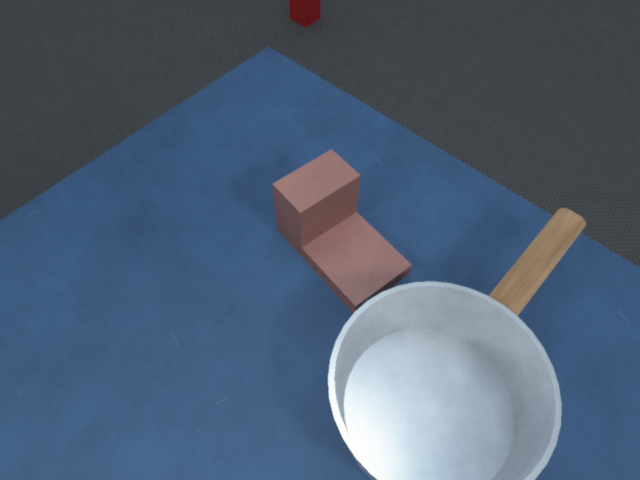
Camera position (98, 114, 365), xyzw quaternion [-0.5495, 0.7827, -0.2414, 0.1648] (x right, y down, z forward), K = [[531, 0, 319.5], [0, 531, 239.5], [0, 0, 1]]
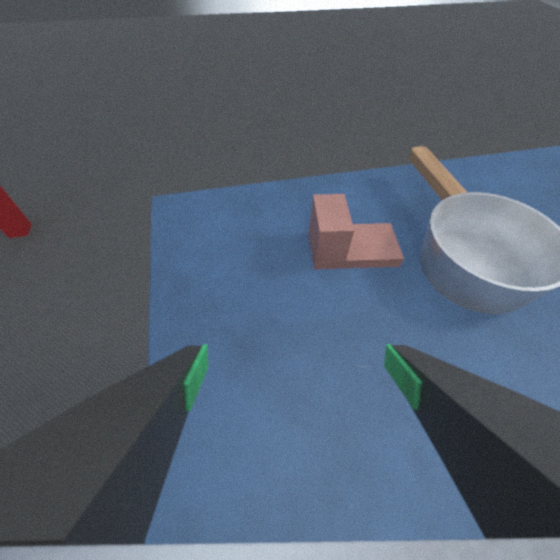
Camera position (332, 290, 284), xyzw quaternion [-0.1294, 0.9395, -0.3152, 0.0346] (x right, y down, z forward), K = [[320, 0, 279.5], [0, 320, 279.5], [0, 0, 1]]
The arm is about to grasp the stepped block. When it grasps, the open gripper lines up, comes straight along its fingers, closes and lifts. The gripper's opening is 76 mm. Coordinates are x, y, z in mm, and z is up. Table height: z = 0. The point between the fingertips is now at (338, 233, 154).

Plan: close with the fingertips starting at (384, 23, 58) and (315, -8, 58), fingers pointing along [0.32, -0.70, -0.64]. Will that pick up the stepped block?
Yes.
